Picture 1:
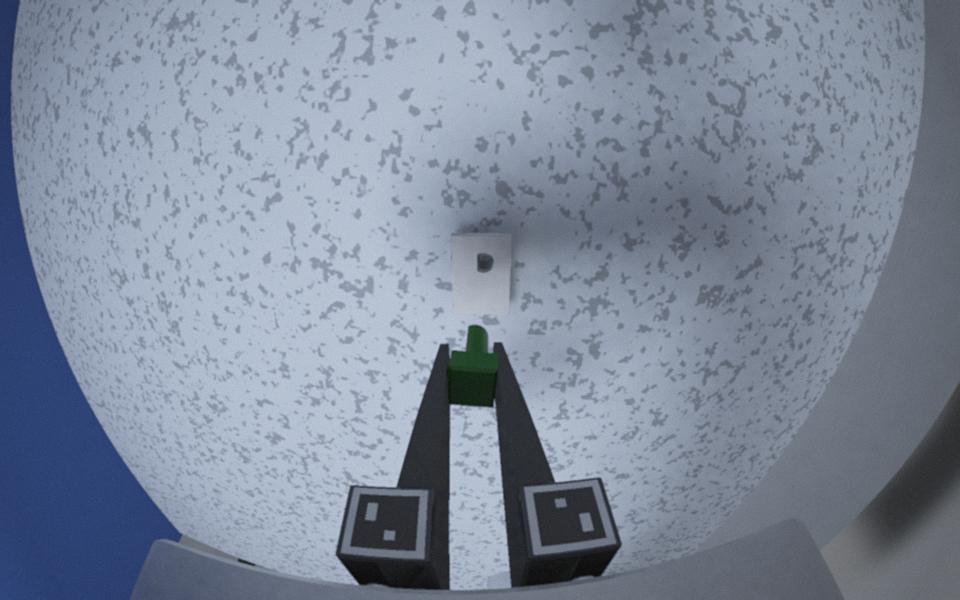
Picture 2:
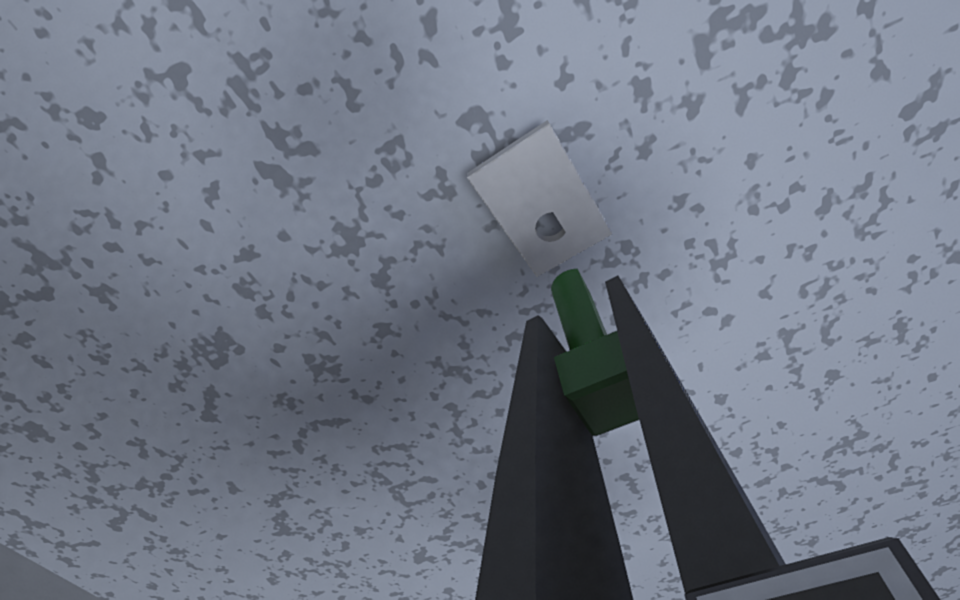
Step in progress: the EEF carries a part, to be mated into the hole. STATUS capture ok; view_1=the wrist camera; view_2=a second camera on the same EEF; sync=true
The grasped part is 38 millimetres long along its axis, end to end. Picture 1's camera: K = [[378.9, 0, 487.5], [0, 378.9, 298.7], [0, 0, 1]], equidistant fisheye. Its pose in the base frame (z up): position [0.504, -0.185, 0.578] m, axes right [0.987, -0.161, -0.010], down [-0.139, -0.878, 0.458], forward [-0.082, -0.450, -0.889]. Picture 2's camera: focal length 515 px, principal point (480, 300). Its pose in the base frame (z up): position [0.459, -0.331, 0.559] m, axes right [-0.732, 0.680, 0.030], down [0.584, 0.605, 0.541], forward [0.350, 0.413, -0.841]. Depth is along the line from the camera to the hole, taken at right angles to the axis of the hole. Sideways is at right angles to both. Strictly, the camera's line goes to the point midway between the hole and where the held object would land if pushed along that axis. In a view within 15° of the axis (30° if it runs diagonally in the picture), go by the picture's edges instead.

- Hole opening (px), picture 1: (483, 262)
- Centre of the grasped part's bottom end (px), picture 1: (474, 336)
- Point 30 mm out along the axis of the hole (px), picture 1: (482, 288)
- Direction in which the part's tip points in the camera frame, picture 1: [-0.01, -0.35, 0.94]
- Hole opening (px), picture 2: (551, 227)
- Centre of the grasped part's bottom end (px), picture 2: (572, 286)
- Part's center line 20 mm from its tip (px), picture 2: (593, 342)
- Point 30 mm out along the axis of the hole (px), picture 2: (566, 270)
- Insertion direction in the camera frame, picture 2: [-0.03, -0.54, 0.84]
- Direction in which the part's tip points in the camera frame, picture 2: [-0.08, -0.63, 0.77]
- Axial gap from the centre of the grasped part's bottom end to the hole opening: 54.7 mm
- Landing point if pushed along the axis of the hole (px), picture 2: (543, 201)
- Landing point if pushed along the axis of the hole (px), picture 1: (479, 280)

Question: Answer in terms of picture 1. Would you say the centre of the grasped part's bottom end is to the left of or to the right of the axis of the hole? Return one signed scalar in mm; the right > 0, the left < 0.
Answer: -1.7

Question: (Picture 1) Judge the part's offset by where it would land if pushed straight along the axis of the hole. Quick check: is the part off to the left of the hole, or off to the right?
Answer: It's off to the left.

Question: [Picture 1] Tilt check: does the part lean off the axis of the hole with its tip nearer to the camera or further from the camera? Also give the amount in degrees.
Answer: 6.9° further

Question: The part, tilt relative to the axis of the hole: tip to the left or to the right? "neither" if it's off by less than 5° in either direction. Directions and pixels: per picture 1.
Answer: neither

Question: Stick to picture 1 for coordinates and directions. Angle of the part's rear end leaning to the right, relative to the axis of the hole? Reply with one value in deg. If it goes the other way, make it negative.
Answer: 0.4

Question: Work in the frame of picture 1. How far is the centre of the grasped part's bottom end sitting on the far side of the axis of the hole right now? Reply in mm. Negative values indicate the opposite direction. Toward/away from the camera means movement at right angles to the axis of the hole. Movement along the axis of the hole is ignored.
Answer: 9.9

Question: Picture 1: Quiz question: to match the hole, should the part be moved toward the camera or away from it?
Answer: Toward it
